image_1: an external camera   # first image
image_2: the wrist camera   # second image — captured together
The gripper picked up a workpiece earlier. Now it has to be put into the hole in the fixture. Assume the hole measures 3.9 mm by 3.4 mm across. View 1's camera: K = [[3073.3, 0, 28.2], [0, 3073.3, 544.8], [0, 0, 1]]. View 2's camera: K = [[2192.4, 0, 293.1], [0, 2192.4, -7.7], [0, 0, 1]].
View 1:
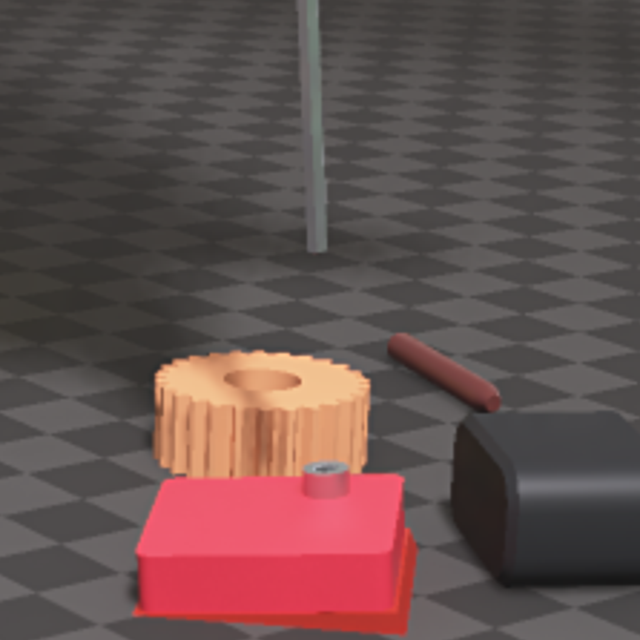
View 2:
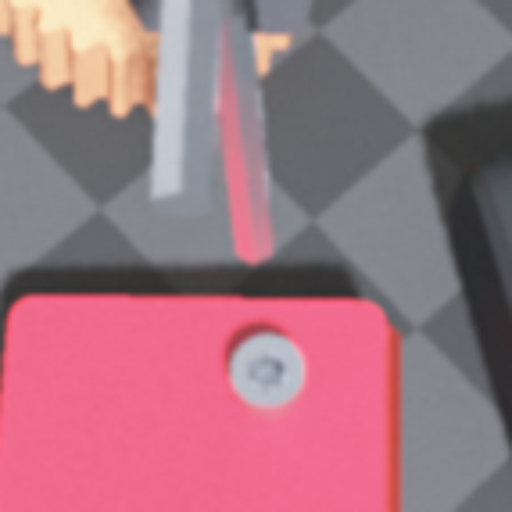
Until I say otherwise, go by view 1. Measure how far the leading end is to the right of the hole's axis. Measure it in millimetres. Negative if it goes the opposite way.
0

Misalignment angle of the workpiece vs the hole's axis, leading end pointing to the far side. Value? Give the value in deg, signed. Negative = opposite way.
0

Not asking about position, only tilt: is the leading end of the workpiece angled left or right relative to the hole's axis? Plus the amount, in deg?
0°

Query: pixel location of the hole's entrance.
(325, 467)

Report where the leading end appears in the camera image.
(317, 251)

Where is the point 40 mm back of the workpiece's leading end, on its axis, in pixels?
(308, 7)

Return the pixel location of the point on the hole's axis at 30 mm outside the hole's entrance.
(318, 294)

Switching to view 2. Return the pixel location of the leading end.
(255, 245)

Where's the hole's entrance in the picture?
(267, 370)

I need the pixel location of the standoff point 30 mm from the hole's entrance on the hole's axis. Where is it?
(257, 272)

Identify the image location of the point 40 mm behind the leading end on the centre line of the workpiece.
(234, 53)

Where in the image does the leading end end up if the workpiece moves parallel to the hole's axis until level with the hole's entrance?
(268, 371)

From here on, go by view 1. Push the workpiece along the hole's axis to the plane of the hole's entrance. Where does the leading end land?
(326, 467)
